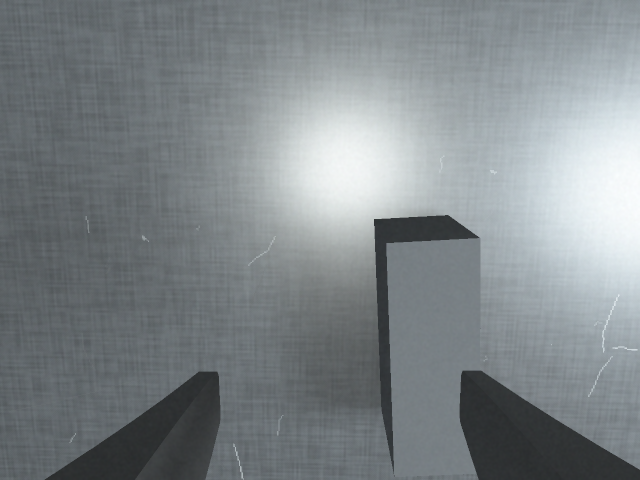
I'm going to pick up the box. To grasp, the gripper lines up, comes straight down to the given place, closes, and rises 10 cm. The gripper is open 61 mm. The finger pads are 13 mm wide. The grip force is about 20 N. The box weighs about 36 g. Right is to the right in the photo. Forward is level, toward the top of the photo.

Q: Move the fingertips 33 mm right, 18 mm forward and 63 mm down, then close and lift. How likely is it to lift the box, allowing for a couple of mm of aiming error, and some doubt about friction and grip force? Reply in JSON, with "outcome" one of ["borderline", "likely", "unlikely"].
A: {"outcome": "likely"}

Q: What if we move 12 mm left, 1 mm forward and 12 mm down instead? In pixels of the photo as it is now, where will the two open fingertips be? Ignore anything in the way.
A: (185, 371) and (406, 370)

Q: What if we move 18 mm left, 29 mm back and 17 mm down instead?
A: (174, 455) and (380, 455)
